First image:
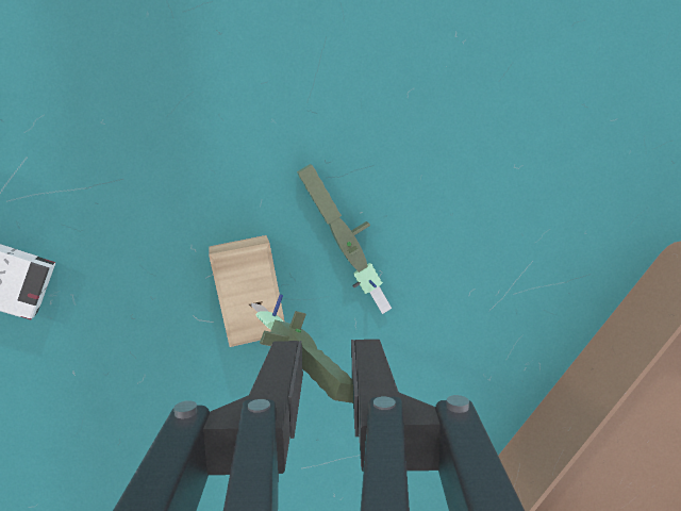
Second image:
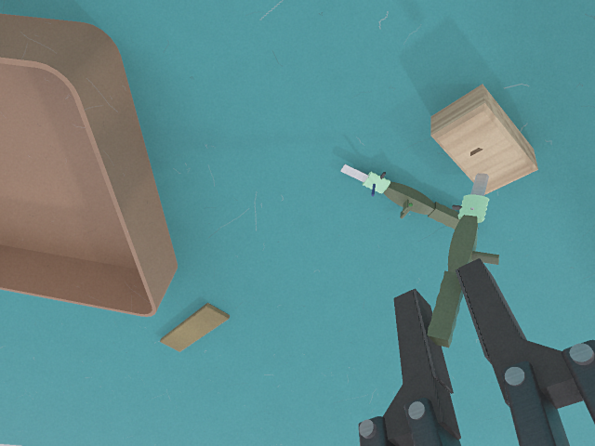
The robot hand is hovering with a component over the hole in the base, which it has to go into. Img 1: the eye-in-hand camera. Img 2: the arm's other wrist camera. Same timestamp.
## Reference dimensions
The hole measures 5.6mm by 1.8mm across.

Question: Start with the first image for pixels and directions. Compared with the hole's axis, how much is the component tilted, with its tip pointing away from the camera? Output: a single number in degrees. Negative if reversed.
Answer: -3

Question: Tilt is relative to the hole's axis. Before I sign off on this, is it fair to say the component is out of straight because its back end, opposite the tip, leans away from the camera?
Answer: Yes

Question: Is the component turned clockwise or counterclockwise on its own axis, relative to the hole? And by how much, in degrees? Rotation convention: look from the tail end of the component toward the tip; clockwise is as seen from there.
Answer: 31° clockwise

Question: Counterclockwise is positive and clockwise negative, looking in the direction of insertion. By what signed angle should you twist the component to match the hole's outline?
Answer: +31°

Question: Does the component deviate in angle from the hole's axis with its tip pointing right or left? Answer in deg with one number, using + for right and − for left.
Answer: -14

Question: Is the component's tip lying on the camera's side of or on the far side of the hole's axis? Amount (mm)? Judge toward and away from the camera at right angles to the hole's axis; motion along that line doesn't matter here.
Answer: 3 mm to the camera's side

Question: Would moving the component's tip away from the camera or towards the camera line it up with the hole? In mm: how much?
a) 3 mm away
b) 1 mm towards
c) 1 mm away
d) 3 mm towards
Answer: a
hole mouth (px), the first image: (255, 304)
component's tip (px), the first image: (256, 305)
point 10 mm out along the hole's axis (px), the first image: (258, 313)
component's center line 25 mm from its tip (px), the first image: (281, 329)
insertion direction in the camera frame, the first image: [-0.22, -0.24, 0.94]
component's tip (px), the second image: (482, 174)
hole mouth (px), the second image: (475, 151)
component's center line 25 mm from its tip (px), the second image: (469, 225)
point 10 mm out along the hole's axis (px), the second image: (477, 167)
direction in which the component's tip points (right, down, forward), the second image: [0.39, -0.75, 0.53]
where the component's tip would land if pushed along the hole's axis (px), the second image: (480, 157)
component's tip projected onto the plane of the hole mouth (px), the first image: (254, 296)

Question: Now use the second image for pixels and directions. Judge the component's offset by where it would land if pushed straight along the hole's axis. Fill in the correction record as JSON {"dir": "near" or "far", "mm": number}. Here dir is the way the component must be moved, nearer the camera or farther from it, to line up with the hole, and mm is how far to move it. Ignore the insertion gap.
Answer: {"dir": "near", "mm": 3}
